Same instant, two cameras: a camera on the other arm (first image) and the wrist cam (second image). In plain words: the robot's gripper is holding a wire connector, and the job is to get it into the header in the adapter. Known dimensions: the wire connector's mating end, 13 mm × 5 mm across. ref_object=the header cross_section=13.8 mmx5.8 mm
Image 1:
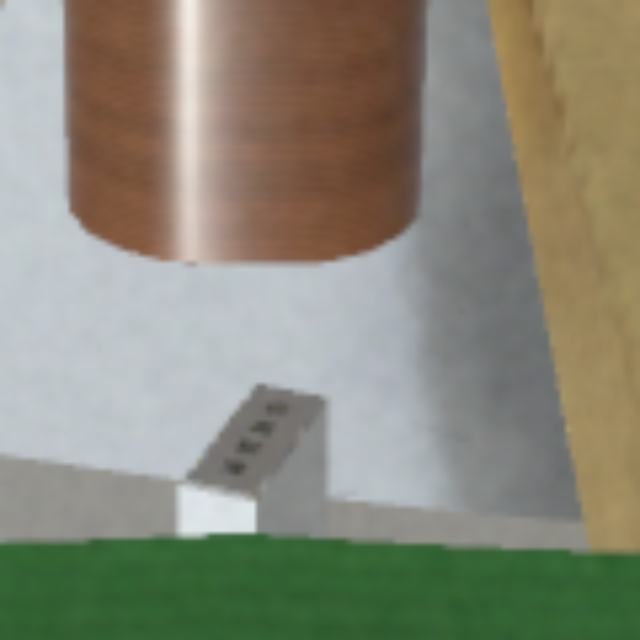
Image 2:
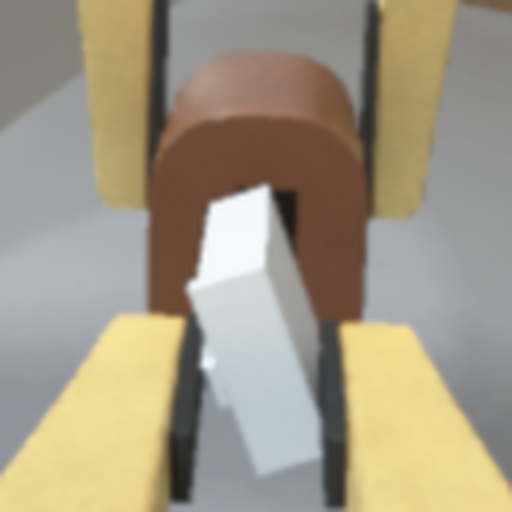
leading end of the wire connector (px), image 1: (256, 437)
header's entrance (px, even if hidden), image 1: (256, 154)
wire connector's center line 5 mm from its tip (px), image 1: (255, 502)
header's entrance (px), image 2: (264, 260)
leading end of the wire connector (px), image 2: (264, 266)
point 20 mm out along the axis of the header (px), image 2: (262, 327)
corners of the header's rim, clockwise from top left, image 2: (236, 188), (298, 190), (292, 331), (231, 328)
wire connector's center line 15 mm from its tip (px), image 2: (262, 318)
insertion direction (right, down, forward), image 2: [-0.08, -0.17, 0.98]
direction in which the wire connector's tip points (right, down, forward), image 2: [-0.08, -0.16, 0.98]
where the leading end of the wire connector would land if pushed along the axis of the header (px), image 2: (266, 212)
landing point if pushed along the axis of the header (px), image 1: (257, 189)
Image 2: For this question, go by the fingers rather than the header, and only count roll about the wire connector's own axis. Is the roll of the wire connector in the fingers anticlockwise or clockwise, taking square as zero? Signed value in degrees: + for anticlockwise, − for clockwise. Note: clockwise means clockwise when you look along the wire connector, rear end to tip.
21
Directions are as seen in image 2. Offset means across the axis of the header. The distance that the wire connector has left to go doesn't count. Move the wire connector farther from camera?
Yes
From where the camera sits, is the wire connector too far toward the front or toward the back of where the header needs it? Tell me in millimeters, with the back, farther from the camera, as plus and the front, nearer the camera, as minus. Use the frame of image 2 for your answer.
-5 mm
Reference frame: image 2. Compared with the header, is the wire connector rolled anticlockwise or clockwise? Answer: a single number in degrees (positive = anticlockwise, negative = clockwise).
21
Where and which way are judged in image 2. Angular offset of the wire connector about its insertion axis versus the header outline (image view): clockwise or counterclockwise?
counterclockwise
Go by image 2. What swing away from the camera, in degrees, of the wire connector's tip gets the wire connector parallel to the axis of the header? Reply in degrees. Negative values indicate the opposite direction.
-1
